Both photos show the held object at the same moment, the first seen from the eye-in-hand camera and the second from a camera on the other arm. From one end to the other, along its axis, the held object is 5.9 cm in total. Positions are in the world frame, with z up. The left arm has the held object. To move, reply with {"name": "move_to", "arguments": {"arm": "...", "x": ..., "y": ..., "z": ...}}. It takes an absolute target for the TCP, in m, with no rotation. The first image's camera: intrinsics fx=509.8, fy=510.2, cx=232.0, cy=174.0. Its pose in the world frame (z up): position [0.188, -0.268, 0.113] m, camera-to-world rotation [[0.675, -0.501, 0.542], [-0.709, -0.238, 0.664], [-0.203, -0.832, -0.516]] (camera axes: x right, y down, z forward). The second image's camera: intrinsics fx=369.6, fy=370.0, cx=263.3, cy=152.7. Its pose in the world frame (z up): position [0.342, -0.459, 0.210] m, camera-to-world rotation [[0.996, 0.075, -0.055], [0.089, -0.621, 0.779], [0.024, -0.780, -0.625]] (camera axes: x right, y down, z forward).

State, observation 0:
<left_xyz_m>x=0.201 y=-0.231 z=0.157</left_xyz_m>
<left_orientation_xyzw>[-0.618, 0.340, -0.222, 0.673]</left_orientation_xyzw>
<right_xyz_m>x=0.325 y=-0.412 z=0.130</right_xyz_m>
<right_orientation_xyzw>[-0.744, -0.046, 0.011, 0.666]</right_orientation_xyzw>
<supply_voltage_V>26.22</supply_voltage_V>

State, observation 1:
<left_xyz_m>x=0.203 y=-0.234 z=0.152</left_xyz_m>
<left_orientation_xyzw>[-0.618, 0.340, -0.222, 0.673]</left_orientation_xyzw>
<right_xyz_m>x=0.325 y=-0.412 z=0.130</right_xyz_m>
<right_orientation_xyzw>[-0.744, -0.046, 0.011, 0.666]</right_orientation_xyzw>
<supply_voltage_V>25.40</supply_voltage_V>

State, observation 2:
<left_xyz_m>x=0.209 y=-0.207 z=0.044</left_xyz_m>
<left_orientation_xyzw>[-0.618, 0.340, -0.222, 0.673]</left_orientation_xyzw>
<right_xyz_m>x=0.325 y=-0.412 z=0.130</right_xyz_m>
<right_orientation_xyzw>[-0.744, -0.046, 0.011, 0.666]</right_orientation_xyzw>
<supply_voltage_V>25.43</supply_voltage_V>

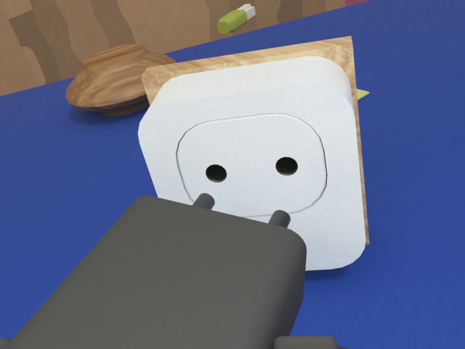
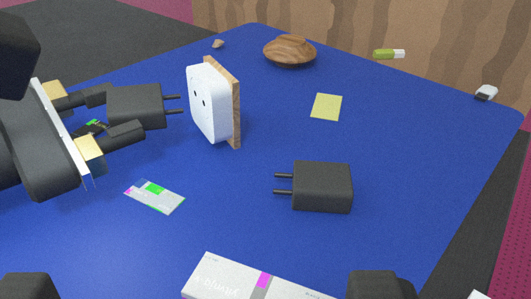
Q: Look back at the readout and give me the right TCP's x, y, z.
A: x=0.325 y=-0.412 z=0.130
